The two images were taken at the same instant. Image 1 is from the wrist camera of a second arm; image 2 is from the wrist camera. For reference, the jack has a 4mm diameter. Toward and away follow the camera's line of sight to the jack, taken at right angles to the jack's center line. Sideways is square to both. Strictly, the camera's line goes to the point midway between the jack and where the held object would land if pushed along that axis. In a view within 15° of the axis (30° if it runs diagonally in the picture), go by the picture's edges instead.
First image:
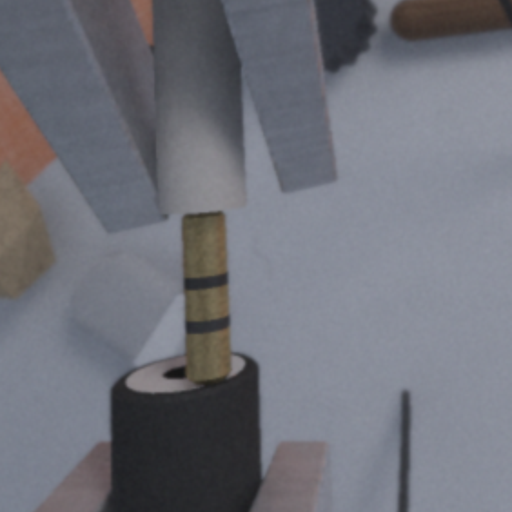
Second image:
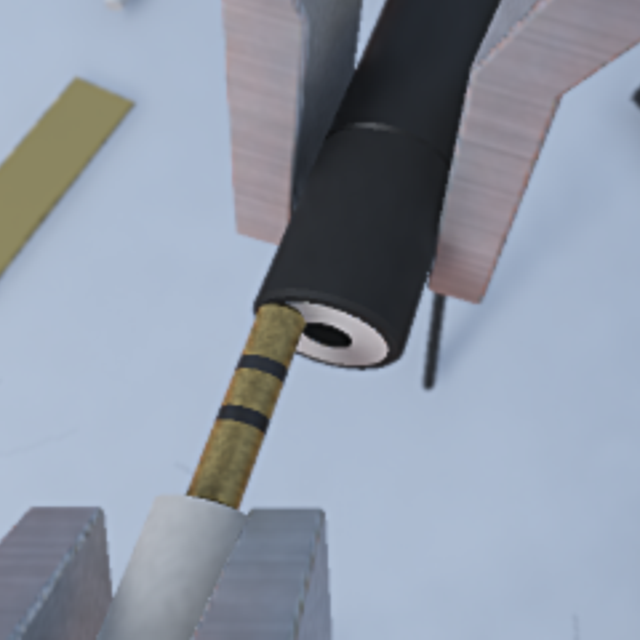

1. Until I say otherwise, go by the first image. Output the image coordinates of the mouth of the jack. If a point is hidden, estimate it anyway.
[187, 371]
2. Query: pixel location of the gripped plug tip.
[209, 379]
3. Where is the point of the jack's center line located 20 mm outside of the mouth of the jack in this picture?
[182, 141]
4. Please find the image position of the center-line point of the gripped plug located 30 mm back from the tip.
[196, 22]
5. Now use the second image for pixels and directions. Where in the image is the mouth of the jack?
[326, 334]
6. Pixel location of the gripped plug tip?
[284, 310]
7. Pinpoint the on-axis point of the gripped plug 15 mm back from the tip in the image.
[201, 531]
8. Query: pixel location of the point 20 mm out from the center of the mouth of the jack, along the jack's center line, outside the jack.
[214, 637]
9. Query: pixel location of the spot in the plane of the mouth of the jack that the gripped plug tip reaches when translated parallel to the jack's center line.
[285, 307]
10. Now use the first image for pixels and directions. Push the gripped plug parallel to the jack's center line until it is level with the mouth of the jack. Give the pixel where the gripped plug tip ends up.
[209, 382]
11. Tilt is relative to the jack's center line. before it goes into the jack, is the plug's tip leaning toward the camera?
yes
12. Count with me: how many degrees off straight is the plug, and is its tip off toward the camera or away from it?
2 degrees, toward the camera.
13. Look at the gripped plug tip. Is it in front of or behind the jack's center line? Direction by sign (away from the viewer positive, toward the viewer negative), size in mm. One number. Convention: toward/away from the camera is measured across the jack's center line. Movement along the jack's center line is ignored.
-3.8
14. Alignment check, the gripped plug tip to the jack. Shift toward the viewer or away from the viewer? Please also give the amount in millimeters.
away, 3.8 mm
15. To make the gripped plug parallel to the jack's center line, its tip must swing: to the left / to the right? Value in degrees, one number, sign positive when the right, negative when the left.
-1
